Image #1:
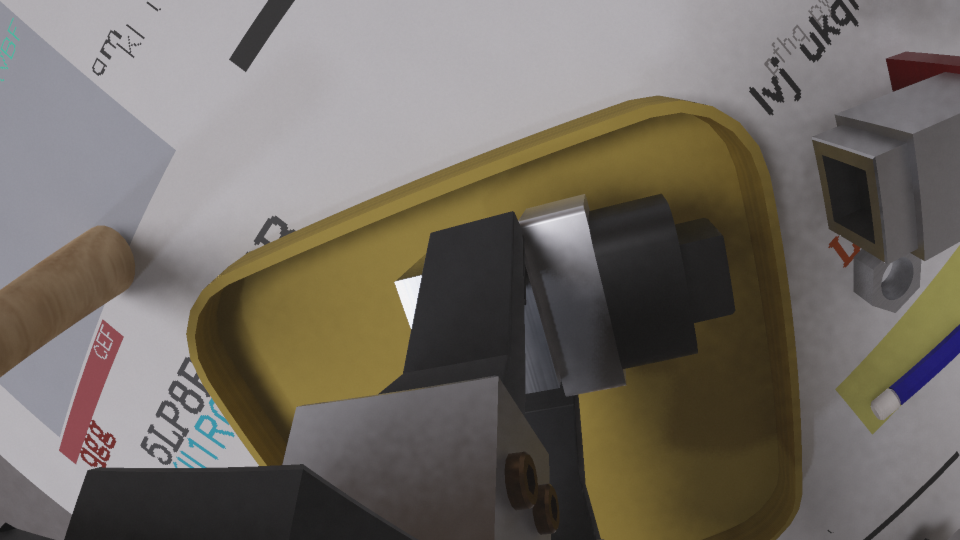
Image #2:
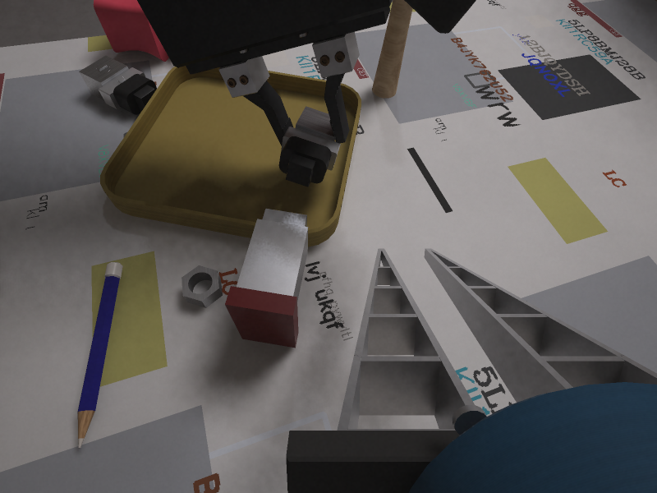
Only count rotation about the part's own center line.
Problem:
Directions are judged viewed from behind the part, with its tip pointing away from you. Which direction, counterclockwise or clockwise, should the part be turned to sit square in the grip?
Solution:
Clockwise
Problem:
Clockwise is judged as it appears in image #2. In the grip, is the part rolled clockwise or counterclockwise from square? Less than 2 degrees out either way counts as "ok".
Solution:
Clockwise
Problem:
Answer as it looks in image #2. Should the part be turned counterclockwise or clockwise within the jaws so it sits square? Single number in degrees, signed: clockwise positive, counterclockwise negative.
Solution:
-30
